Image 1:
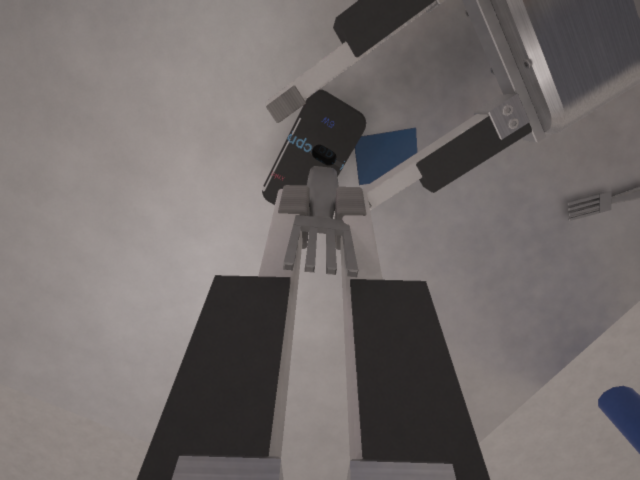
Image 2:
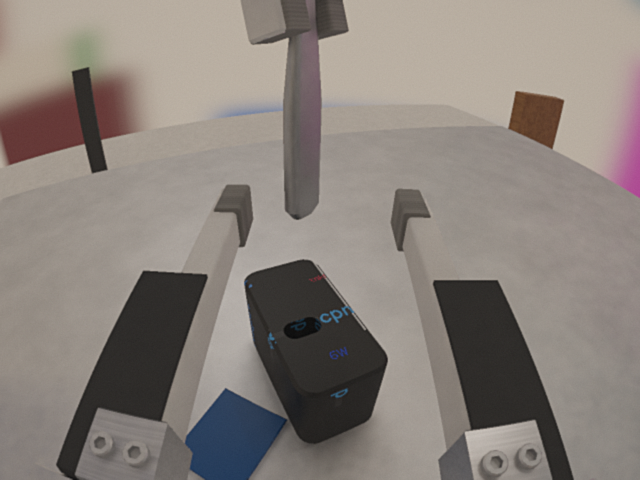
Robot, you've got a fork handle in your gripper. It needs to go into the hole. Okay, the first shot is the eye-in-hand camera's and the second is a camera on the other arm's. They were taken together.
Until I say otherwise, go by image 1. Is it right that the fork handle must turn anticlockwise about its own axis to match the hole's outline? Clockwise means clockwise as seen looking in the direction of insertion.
No
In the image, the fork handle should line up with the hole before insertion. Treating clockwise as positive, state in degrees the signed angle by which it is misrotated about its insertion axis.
-23°
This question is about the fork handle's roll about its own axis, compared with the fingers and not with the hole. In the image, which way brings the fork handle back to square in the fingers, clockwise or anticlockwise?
anticlockwise
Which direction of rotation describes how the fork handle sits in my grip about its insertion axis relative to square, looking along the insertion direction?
Clockwise
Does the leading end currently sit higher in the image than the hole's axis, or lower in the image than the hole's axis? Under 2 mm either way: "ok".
ok
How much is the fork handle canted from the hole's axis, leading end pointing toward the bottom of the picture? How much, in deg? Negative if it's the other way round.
0
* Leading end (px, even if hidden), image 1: (323, 171)
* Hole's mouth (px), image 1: (324, 155)
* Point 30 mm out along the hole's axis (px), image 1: (324, 161)
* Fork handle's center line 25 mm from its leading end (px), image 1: (323, 181)
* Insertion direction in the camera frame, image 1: [0.01, -0.38, 0.93]
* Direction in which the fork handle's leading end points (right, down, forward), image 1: [0.01, -0.38, 0.93]
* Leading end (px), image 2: (302, 214)
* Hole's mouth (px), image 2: (302, 327)
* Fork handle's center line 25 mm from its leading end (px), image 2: (302, 154)
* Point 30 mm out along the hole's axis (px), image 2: (302, 283)
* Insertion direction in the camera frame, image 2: [-0.03, 0.83, 0.56]
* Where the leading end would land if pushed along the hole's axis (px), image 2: (302, 327)
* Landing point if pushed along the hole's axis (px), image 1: (323, 155)
